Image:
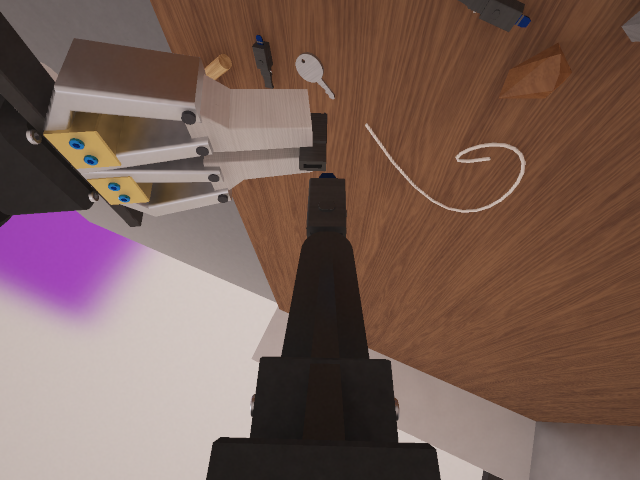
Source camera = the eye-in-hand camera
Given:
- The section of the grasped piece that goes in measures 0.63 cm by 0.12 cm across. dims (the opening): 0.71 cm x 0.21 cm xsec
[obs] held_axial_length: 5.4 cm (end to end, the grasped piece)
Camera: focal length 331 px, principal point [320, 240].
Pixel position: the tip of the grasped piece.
[327, 173]
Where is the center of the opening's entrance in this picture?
[312, 166]
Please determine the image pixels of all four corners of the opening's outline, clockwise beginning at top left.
[303, 164], [321, 164], [321, 168], [303, 167]
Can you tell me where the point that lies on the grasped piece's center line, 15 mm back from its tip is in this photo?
[326, 203]
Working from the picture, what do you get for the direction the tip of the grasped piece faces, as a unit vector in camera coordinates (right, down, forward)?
[0.03, -0.81, 0.58]
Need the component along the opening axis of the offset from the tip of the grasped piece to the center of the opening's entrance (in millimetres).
3.7
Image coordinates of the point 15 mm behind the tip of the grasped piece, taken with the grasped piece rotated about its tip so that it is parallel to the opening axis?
[326, 206]
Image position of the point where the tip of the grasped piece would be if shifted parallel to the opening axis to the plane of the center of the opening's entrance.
[327, 166]
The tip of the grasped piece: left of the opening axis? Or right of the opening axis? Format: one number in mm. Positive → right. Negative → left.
5.9
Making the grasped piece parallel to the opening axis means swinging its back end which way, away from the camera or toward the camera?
away
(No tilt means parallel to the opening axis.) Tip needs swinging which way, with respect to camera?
Toward the camera.
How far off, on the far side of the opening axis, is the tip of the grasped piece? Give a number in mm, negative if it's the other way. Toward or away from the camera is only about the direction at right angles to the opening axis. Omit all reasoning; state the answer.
-0.3
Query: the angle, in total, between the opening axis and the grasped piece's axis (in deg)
7.5
